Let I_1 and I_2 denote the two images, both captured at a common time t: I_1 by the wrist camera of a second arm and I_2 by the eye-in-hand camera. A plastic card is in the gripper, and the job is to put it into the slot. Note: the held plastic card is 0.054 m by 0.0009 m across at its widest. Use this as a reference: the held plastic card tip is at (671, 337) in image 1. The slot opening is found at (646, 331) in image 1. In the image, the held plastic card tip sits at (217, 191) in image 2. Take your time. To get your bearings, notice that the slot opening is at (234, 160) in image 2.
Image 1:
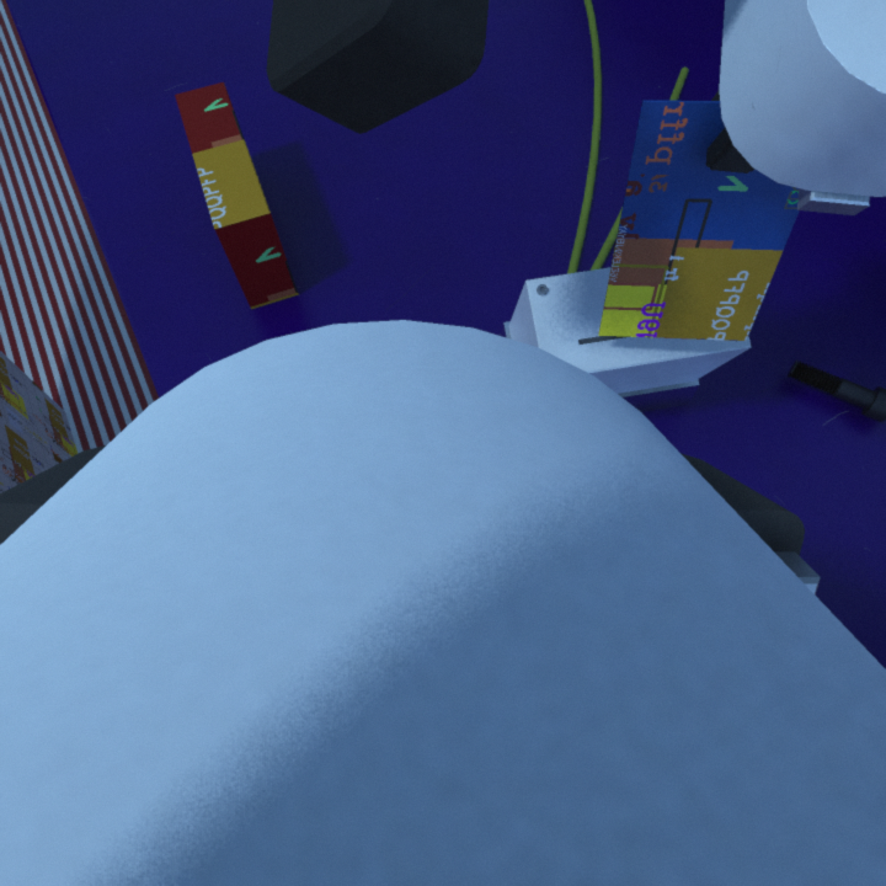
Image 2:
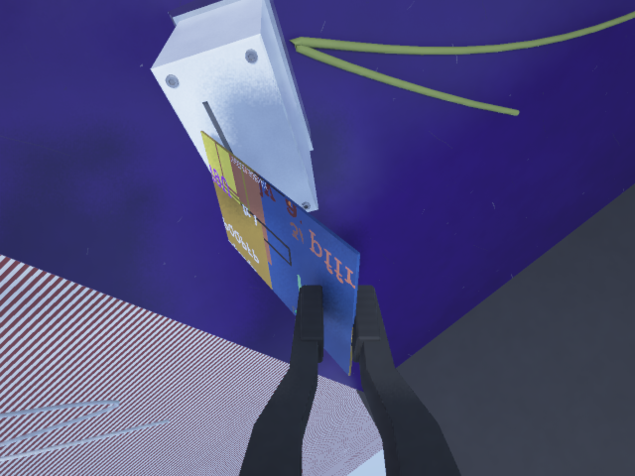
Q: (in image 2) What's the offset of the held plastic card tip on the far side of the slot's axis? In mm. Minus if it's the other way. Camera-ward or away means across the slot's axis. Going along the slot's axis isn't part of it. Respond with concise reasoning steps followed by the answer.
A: Image 2: tip at (217, 191), slot at (234, 160)
Image 1: tip at (671, 337), slot at (646, 331)
Let g be the gap along the axis, d the offset away from image 2's camera, and s the offset to the right in image 2
s ≈ -5.3 mm
In image 2 it looks 14.1 mm out along the axis: 0.55 g + 0.83 d + 0.02 s = 14.1
In image 1 it looks 8.2 mm across the axis (down is positive): 0.91 d - 0.42 s = 8.2
Solving: g = 15.9 mm, d = 6.6 mm
Answer: 6.6

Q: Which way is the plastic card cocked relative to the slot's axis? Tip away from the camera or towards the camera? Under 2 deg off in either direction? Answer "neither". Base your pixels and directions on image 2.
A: away

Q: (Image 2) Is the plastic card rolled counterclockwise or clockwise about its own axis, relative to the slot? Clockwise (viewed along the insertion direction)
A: clockwise

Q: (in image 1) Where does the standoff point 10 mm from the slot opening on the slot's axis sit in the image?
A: (654, 323)

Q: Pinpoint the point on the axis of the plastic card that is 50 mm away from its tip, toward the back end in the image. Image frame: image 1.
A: (707, 218)

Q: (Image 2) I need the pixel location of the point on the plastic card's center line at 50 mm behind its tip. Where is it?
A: (281, 255)

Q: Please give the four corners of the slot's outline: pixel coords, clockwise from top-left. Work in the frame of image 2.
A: (202, 103), (207, 101), (258, 204), (254, 205)

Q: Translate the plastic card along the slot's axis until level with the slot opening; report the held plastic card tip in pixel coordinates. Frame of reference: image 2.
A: (220, 170)

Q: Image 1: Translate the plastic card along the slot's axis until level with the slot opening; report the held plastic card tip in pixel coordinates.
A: (657, 349)
